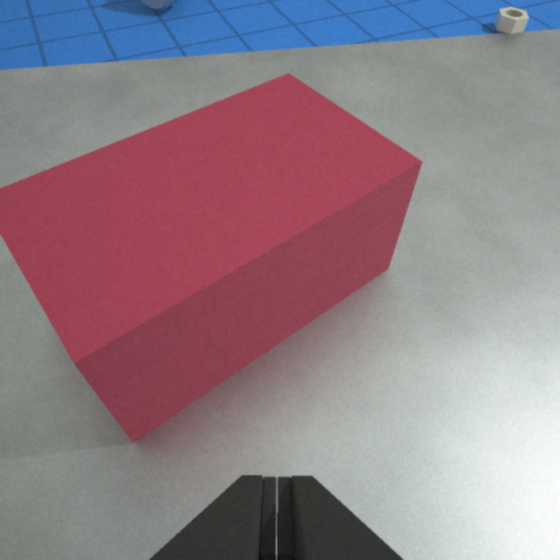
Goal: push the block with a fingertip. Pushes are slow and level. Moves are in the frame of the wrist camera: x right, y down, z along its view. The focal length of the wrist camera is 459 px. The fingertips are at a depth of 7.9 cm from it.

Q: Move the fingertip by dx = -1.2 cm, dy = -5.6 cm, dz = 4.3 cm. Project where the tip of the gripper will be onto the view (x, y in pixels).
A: [233, 227]

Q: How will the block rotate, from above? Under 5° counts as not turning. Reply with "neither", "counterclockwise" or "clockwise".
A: neither

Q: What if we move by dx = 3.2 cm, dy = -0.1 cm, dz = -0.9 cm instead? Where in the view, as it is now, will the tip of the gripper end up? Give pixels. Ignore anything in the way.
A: [489, 547]
